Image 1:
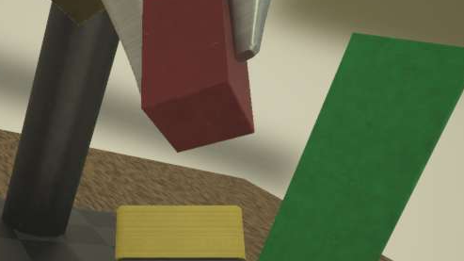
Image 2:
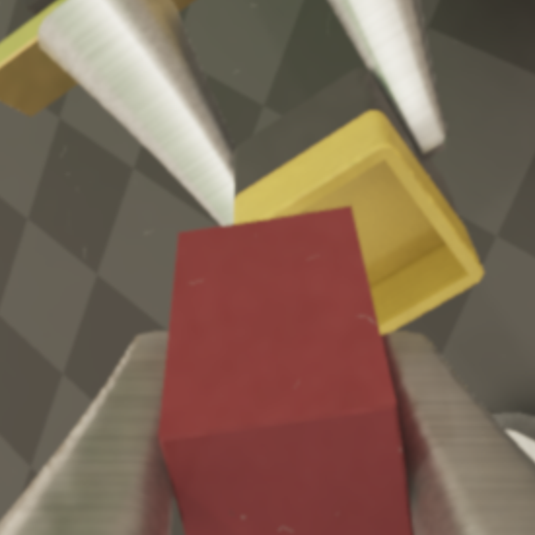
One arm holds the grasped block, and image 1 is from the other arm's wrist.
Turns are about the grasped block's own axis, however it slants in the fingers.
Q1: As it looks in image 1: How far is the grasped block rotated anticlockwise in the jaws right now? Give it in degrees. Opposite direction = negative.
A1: -10
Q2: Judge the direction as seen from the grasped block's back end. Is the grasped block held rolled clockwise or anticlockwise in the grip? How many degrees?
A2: Anticlockwise, 10°
